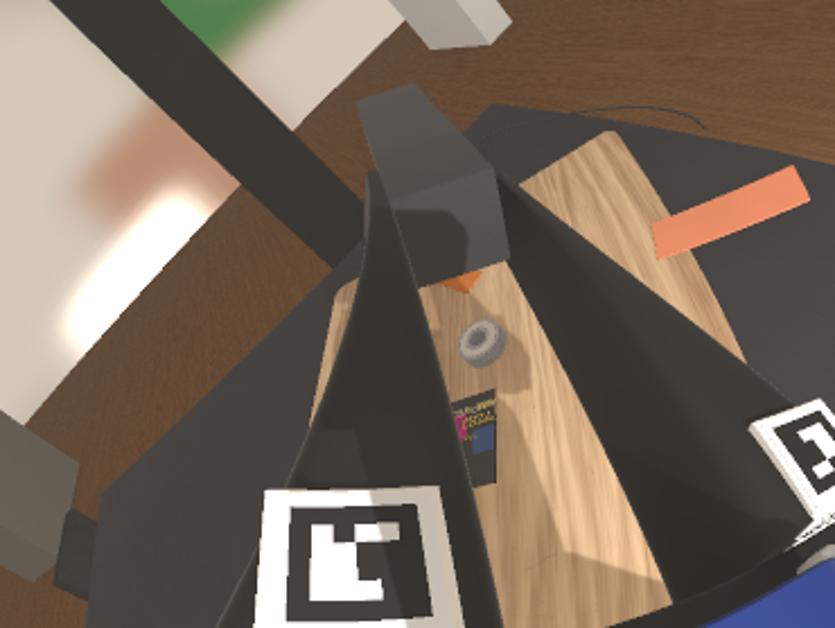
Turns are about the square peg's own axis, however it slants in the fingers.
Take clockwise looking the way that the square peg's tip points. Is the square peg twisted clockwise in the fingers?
No
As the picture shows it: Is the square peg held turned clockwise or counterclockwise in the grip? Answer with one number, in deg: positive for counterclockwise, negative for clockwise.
19
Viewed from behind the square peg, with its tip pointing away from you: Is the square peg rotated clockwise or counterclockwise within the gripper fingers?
Counterclockwise
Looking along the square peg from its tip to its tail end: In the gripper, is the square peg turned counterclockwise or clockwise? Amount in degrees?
19 degrees clockwise
